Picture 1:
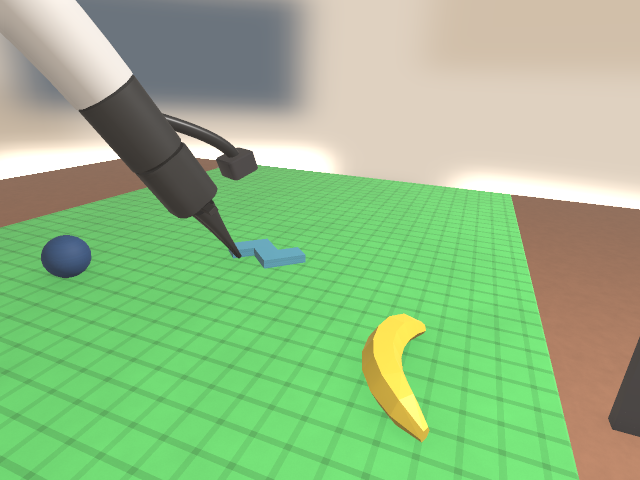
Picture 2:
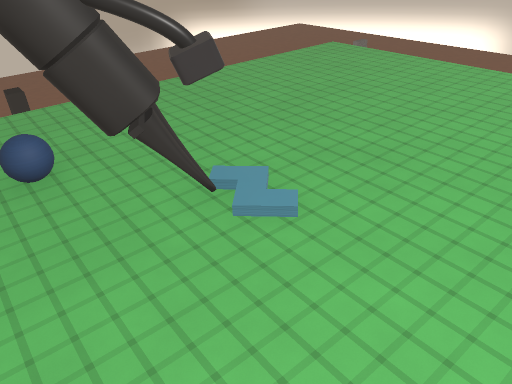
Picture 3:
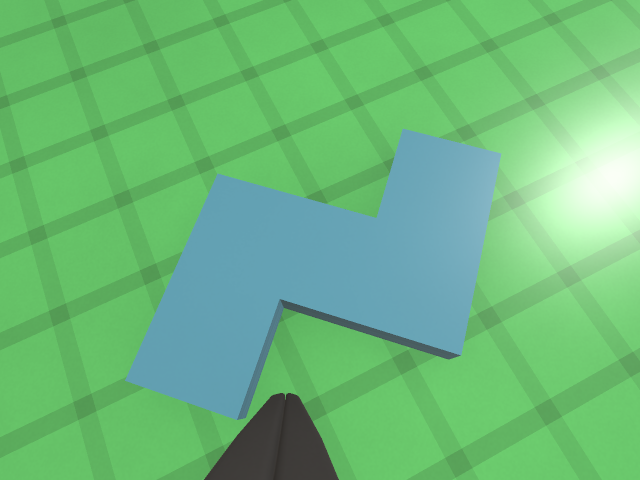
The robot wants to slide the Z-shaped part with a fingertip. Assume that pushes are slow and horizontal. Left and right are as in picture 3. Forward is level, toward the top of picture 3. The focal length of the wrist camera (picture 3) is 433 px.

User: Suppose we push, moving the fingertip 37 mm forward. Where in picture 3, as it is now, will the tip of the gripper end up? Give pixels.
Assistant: (288, 256)

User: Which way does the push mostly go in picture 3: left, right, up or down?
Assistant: up

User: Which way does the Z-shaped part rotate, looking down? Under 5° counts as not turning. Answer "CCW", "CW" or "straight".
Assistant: CW

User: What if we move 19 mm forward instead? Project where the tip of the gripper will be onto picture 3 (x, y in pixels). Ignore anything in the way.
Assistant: (287, 320)

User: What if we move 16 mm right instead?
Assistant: (350, 401)
